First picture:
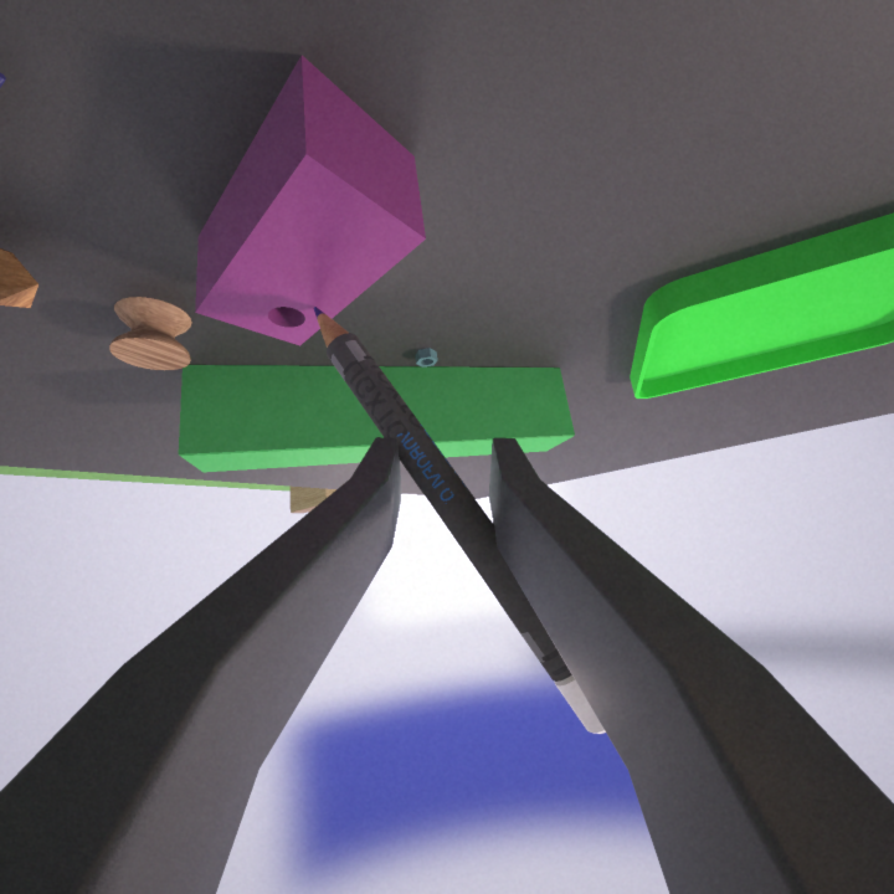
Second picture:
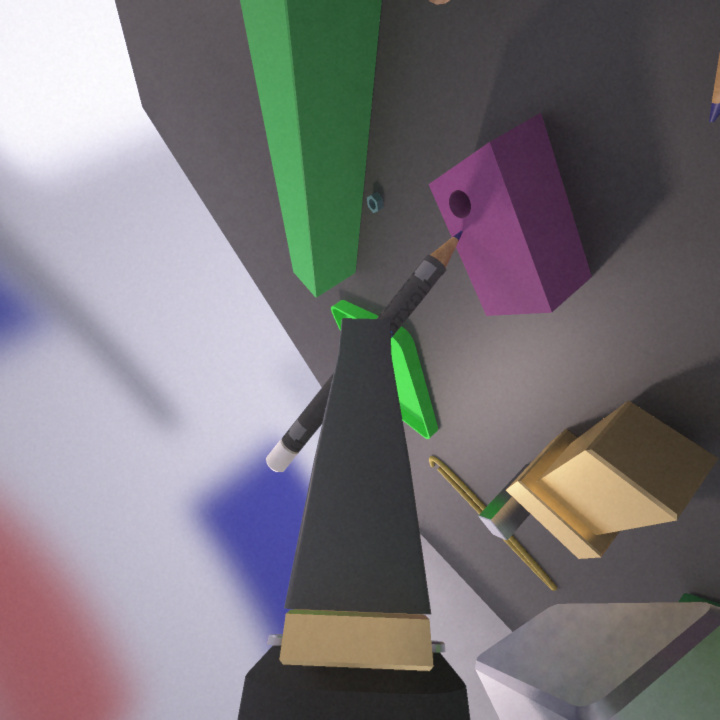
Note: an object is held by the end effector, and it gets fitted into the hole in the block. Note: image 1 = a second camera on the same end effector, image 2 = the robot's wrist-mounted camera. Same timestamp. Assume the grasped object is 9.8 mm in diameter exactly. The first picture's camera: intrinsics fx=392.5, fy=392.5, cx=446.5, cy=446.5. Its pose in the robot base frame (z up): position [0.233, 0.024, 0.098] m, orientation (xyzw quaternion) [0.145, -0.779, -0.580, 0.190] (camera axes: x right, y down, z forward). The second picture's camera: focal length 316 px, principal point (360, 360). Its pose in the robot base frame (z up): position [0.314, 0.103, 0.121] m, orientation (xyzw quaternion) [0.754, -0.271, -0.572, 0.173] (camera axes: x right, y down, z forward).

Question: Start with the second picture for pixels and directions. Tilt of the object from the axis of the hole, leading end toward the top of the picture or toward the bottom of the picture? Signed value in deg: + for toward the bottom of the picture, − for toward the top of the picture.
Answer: -19
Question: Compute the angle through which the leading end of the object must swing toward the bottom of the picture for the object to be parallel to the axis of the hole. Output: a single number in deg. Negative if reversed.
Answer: +19
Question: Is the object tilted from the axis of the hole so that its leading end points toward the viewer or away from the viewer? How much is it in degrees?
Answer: toward, 21°
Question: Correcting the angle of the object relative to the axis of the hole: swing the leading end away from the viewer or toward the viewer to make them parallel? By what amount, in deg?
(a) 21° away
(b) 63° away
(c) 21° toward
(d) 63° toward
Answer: a
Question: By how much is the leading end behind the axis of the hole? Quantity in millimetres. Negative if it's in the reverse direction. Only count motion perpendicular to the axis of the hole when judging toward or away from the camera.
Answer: +4.7
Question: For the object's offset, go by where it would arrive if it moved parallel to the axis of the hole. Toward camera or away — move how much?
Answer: 4.7 mm toward the camera.
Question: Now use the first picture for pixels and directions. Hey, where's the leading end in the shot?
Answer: (315, 308)
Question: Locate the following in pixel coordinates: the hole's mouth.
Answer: (286, 317)
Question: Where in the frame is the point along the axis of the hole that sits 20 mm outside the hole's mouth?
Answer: (288, 379)
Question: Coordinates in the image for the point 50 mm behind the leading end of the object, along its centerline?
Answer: (412, 444)
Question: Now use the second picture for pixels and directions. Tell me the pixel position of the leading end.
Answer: (461, 231)
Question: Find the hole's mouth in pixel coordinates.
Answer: (459, 204)
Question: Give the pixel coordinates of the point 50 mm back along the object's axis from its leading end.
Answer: (381, 331)
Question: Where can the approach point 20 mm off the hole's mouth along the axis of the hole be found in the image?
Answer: (421, 229)
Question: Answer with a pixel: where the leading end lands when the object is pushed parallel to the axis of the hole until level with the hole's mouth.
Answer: (462, 230)
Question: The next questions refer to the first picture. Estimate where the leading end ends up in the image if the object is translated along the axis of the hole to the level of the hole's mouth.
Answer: (315, 306)
